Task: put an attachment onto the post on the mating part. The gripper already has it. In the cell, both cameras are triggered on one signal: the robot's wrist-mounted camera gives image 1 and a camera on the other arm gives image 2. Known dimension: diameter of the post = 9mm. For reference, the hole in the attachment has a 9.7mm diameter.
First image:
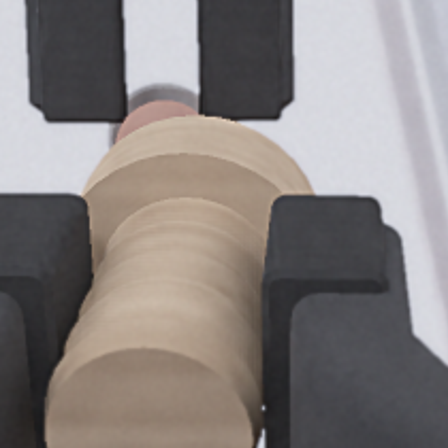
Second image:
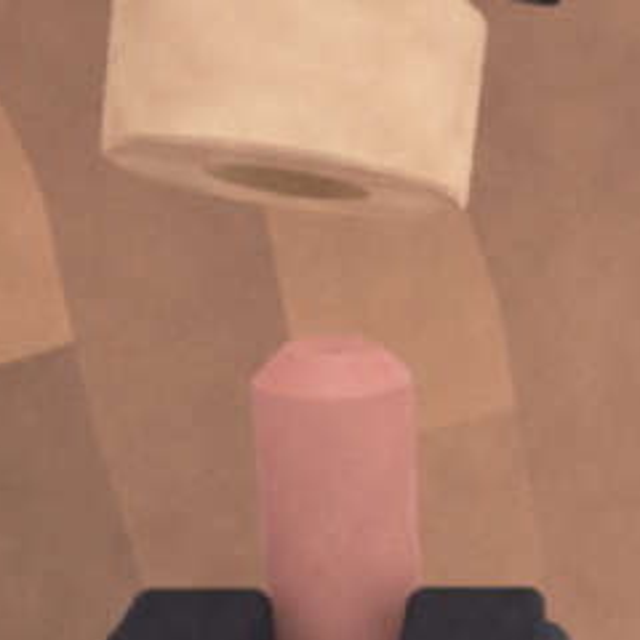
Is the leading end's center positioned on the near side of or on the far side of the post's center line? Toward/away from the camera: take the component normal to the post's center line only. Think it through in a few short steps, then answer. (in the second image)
Leading end at [286, 183], post at [330, 345]
Gap along the axis ≈ 7.8 mm
Pushed straight on, it lands at [295, 321]
Its miss has a component of 24.7 px to the far side
Scale that way ≈ 3.55 px/mm
Offset = 24.7 / 3.55 = 7.0 mm
Answer: far side
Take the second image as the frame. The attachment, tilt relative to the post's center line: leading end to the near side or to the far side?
near side
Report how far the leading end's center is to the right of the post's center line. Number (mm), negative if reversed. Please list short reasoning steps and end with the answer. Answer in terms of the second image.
Leading end at [286, 183], post at [330, 345]
Gap along the axis ≈ 7.8 mm
Pushed straight on, it lands at [295, 321]
Its miss has a component of 33.2 px left
Scale that way ≈ 17.54 px/mm
Offset = 33.2 / 17.54 = 1.9 mm
Answer: -1.9
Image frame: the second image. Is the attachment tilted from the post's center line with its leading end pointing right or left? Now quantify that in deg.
left, 9°
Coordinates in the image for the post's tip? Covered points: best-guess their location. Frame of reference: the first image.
[165, 150]
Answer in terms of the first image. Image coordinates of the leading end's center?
[201, 232]
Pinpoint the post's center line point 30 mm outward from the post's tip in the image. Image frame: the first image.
[167, 167]
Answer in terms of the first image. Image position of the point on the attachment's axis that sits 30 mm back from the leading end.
[157, 407]
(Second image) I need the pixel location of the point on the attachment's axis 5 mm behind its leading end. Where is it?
[295, 92]
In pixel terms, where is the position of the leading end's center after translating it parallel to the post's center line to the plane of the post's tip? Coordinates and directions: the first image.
[198, 224]
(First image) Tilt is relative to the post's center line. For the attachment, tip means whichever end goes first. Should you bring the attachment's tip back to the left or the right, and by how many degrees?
The left, 7°
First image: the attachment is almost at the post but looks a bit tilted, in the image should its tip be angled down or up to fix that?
its tip should be angled down.
